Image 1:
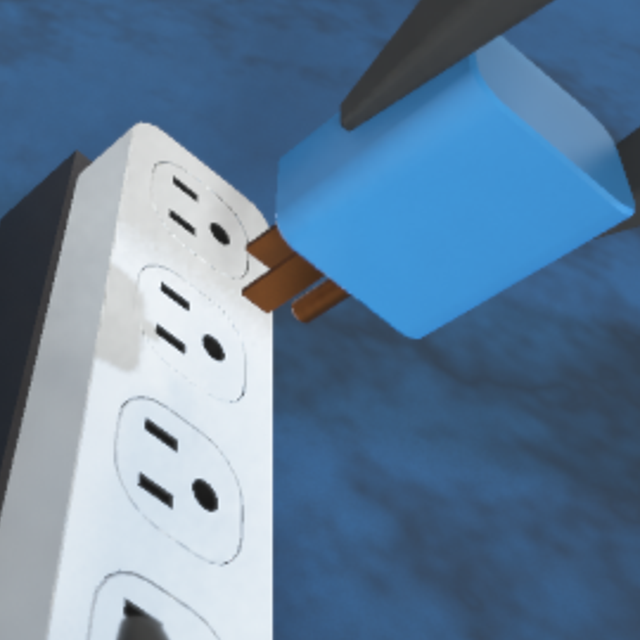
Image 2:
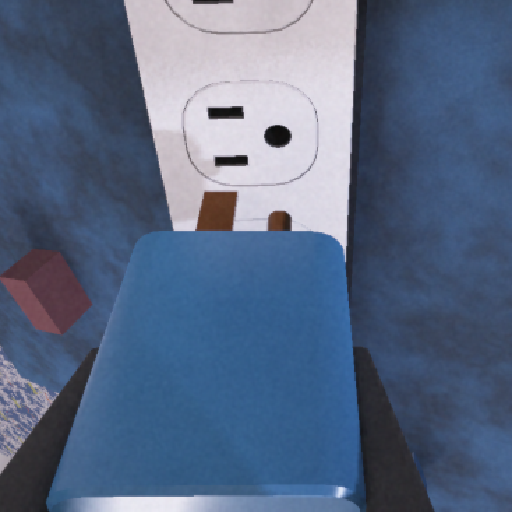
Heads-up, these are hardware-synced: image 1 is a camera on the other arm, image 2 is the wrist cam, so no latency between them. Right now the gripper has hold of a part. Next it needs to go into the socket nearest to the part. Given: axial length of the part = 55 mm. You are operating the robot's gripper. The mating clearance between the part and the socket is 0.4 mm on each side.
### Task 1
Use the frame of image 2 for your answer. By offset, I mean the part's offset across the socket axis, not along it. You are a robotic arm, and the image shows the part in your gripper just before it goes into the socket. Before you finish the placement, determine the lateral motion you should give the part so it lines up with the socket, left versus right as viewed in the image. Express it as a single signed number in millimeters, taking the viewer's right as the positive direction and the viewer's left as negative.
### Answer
-1.2 mm
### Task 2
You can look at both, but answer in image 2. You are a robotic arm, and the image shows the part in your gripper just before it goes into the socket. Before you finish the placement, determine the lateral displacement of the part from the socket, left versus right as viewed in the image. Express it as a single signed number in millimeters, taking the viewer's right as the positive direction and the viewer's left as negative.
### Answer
+1.2 mm
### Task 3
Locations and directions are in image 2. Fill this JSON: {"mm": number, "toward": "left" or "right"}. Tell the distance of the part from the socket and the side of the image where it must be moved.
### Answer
{"mm": 1.2, "toward": "left"}
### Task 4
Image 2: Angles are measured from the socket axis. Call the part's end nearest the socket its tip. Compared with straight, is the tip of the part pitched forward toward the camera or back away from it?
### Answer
The tip is pitched forward toward the camera.
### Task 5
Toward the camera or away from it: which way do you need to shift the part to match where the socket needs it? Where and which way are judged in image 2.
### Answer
Toward
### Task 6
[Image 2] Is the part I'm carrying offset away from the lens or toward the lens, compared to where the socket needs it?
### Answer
It's offset away from the lens.
